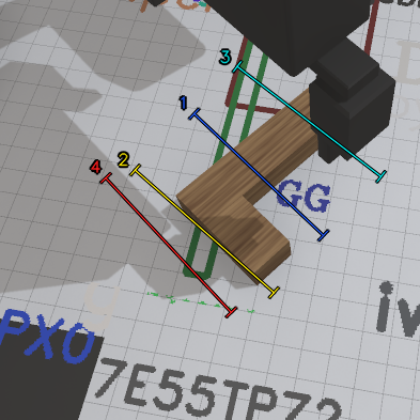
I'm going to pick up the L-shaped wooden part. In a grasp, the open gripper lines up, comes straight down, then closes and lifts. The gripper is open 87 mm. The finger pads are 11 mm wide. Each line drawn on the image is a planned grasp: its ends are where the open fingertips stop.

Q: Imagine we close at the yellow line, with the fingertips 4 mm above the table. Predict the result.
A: It's held firmly, and lifts cleanly.
